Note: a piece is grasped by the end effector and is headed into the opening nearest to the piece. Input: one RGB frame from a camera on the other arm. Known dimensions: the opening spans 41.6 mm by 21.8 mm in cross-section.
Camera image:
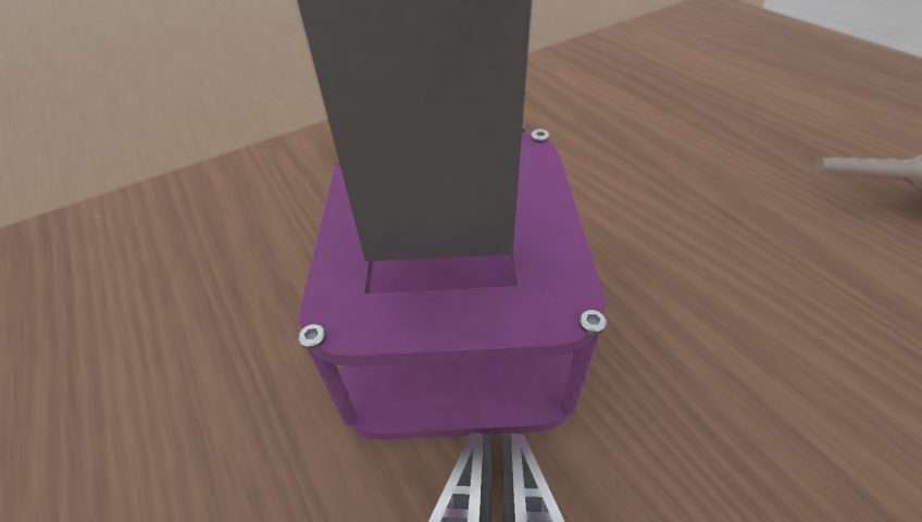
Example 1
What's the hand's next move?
It's lined up and straight, so guide it straight in.
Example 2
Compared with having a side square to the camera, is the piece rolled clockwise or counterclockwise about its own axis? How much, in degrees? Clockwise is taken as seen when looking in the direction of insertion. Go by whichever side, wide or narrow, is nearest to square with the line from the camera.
clockwise, 3.0°
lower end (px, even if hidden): (439, 236)
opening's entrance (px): (440, 260)
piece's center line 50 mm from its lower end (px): (422, 51)
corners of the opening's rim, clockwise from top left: (371, 237), (509, 230), (517, 285), (364, 293)
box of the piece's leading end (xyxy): [371, 214, 507, 261]
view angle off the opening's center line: 43.4°
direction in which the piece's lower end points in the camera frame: [0.03, 0.68, 0.73]
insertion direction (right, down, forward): [0.03, 0.68, 0.73]
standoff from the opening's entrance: 9.7 mm
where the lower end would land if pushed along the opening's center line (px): (441, 261)
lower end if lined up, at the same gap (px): (438, 236)
